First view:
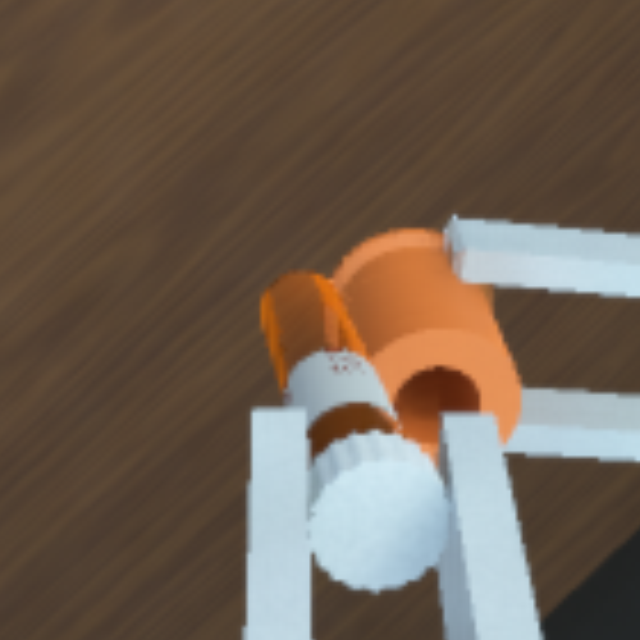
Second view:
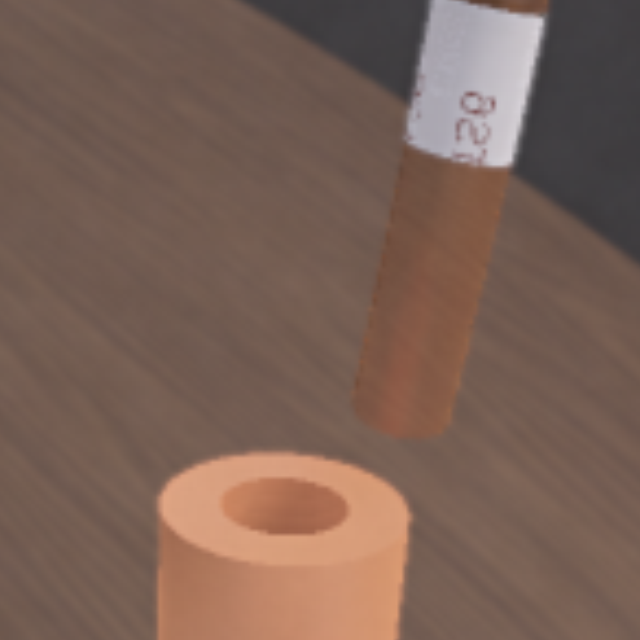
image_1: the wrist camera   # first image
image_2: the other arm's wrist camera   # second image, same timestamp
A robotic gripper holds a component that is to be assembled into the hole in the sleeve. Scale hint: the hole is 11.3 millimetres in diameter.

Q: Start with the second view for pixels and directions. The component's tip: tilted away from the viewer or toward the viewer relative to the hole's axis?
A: Away
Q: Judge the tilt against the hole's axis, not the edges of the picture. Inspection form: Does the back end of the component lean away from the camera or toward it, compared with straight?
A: The back end leans 2° toward the camera.
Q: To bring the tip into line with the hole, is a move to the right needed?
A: No
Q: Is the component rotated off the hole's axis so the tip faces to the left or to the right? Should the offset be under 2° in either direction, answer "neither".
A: Left
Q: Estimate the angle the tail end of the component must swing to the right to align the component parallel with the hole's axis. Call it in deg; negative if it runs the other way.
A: -7
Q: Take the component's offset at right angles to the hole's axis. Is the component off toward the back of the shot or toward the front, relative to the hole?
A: Toward the back
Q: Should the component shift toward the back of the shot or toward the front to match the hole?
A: Toward the front
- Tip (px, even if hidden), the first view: x=300, y=307
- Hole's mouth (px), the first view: x=437, y=406
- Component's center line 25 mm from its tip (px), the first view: x=328, y=382
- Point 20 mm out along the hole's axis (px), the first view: x=461, y=490
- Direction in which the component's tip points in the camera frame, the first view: [-0.10, -0.41, 0.91]
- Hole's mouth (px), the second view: x=284, y=505
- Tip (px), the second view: x=398, y=418
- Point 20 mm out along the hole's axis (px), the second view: x=296, y=287
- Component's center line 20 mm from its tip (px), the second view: x=440, y=232
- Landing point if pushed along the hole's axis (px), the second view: x=397, y=425
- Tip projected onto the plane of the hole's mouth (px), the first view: x=299, y=305
